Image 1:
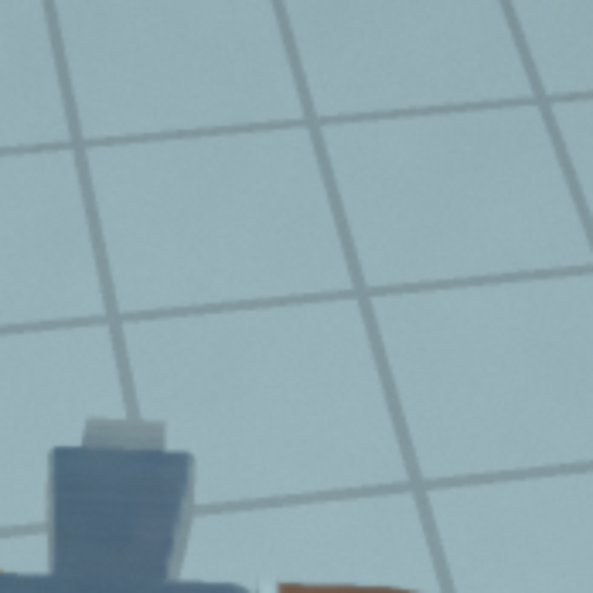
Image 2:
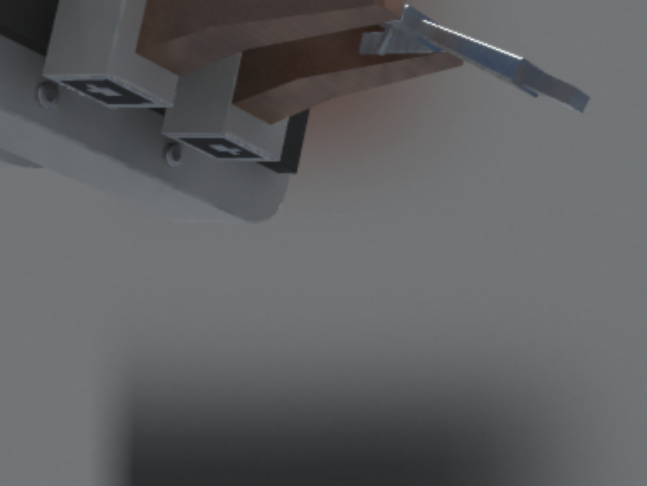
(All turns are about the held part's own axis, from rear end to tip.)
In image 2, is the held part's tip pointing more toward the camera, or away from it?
Toward

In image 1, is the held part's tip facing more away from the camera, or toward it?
Away
